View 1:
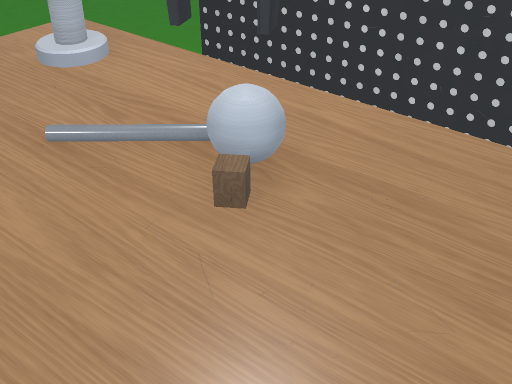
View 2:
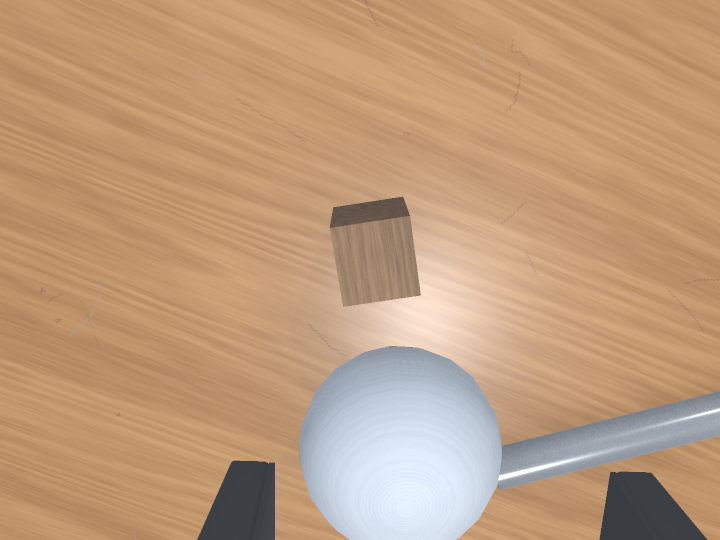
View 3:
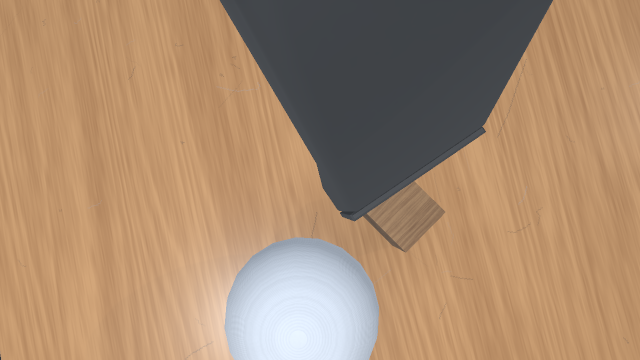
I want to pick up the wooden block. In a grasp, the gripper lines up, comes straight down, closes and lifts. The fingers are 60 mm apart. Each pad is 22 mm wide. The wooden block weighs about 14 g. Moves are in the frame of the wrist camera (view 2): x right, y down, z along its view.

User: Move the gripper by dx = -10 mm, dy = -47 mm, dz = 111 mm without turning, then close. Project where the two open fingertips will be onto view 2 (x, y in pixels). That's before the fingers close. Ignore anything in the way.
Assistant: [287, 263] and [459, 268]

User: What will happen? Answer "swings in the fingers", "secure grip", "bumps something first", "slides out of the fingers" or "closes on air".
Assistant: secure grip
